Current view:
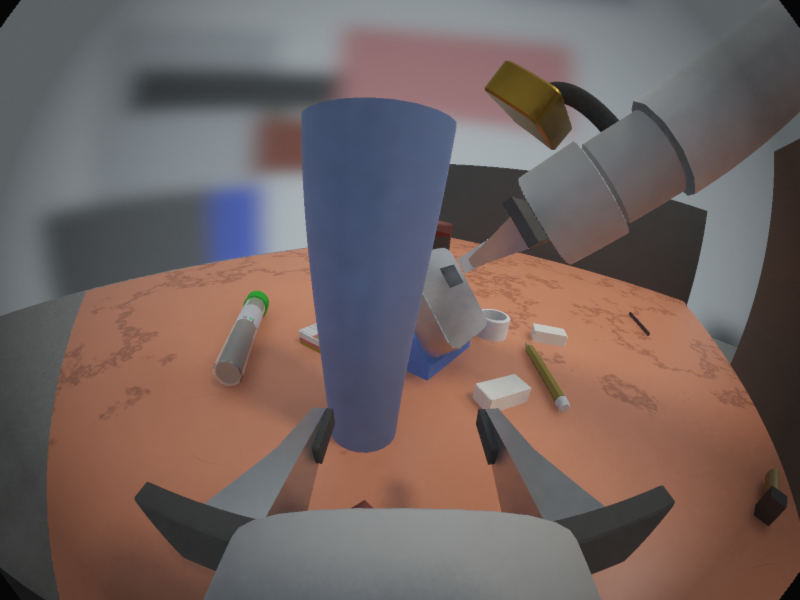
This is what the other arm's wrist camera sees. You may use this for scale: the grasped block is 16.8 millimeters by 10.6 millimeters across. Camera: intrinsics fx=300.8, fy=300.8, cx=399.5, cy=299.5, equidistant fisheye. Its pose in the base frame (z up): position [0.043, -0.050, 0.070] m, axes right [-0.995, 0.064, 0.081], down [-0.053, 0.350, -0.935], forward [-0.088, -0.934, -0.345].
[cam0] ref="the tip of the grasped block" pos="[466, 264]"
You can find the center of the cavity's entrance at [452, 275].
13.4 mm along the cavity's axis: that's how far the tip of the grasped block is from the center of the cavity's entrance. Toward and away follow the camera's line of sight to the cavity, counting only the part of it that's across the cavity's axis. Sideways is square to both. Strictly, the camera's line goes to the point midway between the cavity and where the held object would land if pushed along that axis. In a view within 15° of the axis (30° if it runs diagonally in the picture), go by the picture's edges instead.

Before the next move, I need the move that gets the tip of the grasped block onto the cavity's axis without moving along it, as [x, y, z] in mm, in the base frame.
[-0.7, 0.6, -1.1]
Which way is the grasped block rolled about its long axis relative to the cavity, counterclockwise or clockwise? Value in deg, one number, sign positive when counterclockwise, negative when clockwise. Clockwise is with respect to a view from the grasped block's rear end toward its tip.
0
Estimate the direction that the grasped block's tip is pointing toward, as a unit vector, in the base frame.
[0.57, -0.50, -0.65]
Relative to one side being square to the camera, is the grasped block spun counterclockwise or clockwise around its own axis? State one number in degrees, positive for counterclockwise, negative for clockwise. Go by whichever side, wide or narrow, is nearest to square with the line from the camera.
-6
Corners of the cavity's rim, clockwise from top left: [439, 268], [454, 264], [463, 282], [449, 288]
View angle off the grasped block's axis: 64 degrees
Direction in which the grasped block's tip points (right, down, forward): [-0.65, 0.40, 0.65]
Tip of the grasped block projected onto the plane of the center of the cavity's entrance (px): [451, 273]
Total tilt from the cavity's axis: 0 degrees
